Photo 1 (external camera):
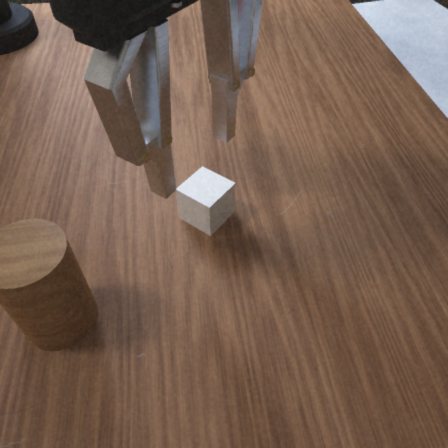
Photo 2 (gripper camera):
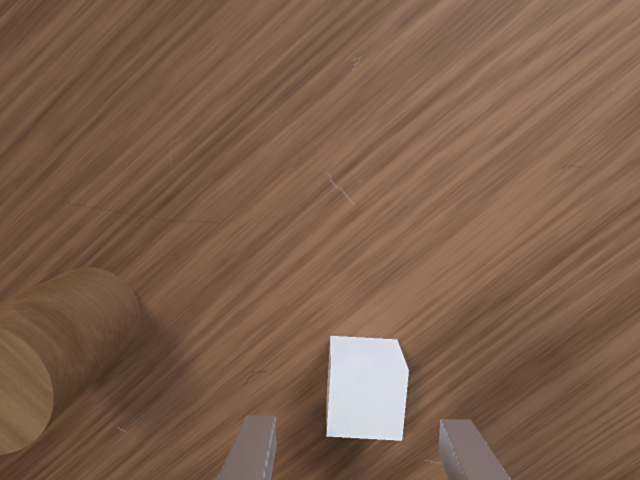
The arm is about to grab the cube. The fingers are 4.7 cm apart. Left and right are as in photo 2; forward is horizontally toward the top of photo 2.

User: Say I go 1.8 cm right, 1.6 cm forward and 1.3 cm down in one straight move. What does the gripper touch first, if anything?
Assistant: Nothing
